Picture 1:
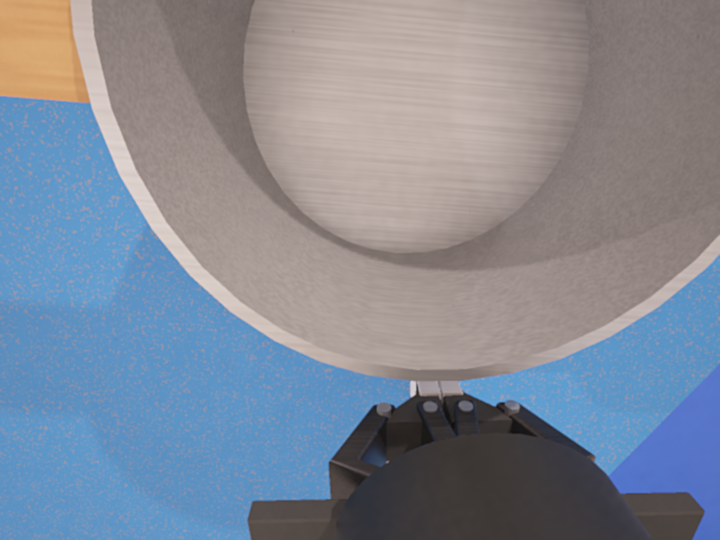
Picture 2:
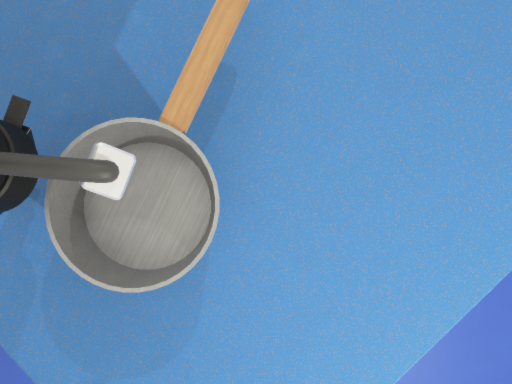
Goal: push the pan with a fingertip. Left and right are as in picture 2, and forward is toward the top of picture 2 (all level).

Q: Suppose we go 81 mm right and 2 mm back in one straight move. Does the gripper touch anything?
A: Yes.
